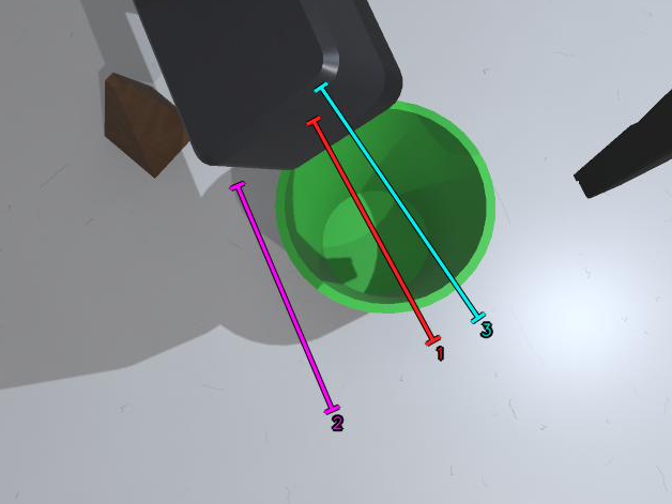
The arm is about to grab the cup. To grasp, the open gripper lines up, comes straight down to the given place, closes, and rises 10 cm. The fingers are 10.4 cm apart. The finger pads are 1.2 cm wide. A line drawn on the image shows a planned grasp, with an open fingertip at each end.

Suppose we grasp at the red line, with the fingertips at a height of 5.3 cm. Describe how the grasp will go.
It's held firmly, and lifts cleanly.
